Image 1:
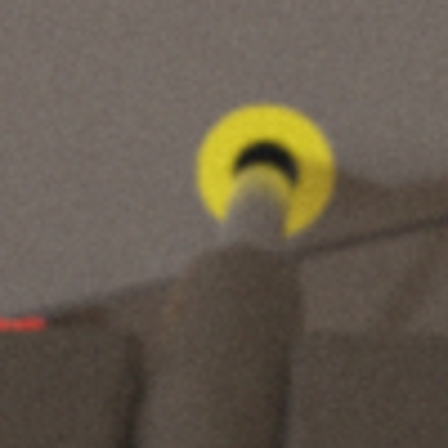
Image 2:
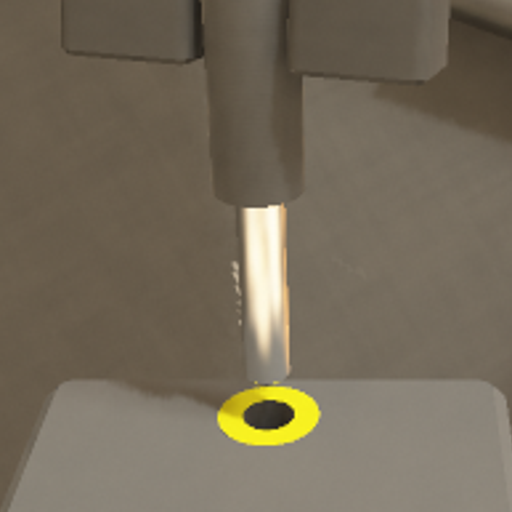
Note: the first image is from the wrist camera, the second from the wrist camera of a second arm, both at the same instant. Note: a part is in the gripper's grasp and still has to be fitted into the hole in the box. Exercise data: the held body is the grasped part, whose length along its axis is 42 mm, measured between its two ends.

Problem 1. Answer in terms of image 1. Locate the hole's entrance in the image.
(265, 172)
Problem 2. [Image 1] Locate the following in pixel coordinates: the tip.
(261, 193)
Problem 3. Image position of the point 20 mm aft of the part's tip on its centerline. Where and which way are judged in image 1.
(234, 324)
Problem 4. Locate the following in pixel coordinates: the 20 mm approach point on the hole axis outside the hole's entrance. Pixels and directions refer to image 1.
(240, 295)
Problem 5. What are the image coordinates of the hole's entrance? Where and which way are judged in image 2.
(268, 415)
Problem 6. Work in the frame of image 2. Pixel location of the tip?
(267, 376)
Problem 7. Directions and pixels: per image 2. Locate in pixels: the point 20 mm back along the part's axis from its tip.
(258, 164)
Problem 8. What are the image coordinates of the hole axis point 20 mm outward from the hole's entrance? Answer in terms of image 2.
(260, 209)
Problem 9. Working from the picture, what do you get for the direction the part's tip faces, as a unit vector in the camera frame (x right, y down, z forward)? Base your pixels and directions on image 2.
[0.00, 0.91, 0.42]
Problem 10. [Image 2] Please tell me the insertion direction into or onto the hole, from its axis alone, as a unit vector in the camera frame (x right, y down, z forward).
[0.00, 0.91, 0.42]
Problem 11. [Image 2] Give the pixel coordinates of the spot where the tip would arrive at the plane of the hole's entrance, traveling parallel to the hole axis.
(268, 415)
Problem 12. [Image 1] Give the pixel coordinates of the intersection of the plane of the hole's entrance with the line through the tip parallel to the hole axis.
(265, 172)
